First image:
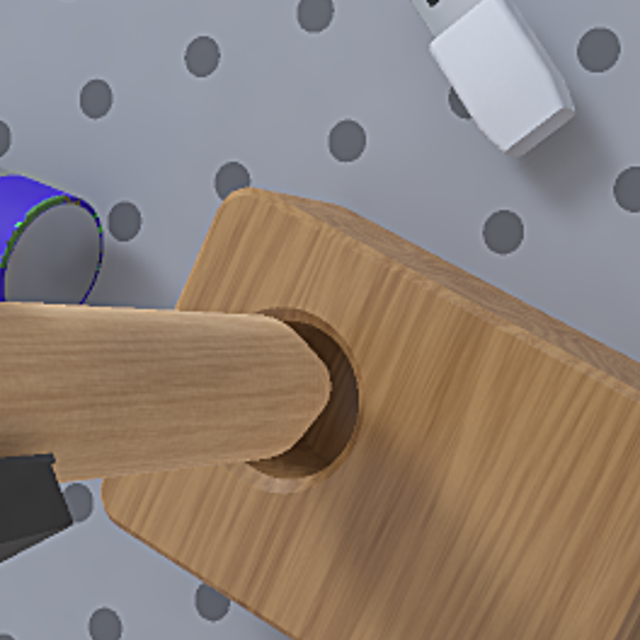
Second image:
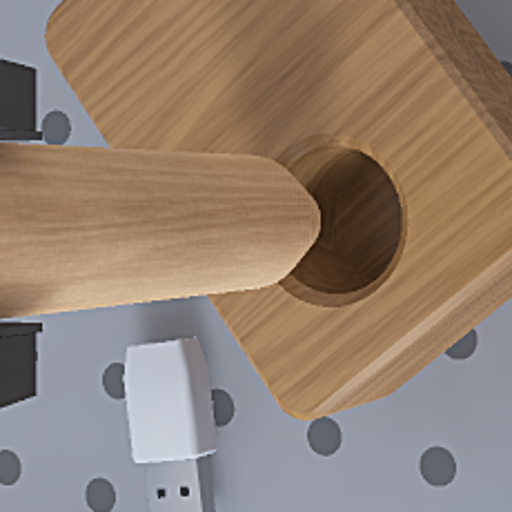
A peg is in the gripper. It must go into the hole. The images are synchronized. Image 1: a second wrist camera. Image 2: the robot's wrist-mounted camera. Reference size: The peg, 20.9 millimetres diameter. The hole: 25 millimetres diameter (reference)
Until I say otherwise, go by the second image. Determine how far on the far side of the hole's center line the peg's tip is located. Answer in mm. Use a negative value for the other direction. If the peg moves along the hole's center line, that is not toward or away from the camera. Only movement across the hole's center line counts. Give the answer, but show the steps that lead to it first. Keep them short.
The second image: leading end at (291, 220), hole at (329, 220)
The first image: leading end at (298, 385), hole at (281, 400)
Let g be the gap along the axis, d the offset away from the second image's camera, and s the offset downward in the second image
s ≈ -0.1 mm
In the second image it looks 6.1 mm out along the axis: 0.48 g + 0.88 d = 6.1
In the first image it looks -2.7 mm out along the axis: 0.51 g - 0.78 d + 0.35 s = -2.7
Solving: g = 2.9 mm, d = 5.3 mm
Answer: 5.3
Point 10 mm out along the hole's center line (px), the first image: (245, 402)
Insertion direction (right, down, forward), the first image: [0.34, 0.00, 0.94]
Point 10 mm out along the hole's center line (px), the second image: (298, 221)
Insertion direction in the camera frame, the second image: [0.34, 0.00, 0.94]
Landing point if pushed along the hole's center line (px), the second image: (300, 220)
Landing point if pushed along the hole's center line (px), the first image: (308, 385)
